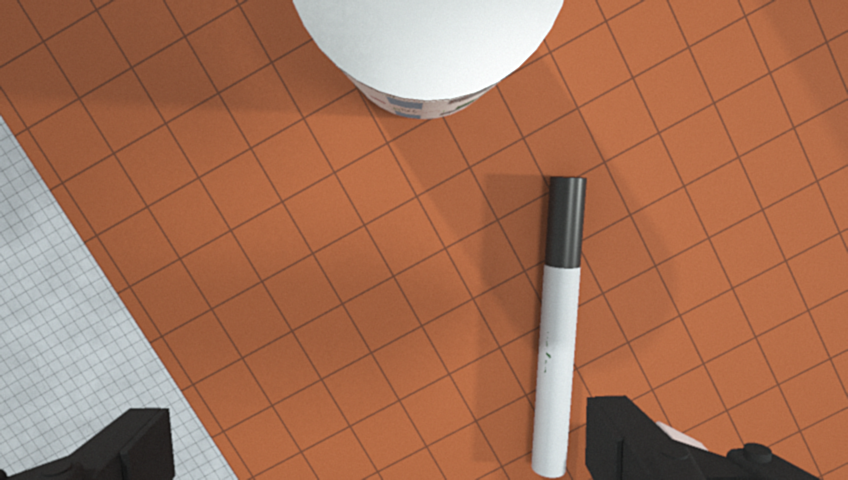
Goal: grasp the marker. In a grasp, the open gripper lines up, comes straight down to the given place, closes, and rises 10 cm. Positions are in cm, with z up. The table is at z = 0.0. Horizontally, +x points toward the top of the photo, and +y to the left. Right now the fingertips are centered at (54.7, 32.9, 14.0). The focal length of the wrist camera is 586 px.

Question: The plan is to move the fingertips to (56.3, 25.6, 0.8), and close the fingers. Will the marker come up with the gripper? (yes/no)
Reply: yes
